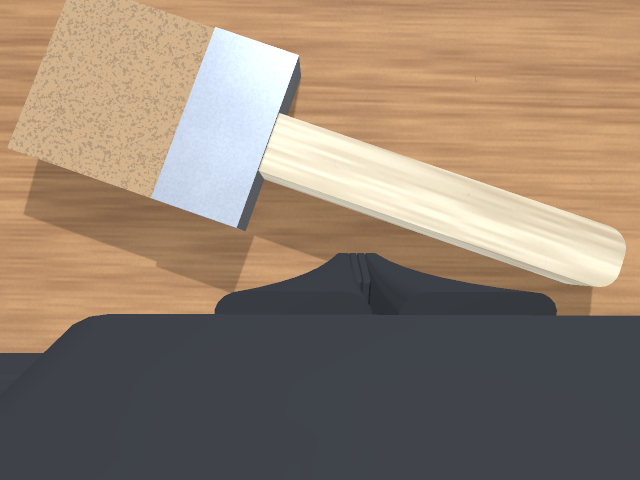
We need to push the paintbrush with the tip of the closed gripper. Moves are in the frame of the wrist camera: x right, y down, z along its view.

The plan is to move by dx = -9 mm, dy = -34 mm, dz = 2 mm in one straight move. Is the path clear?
No.
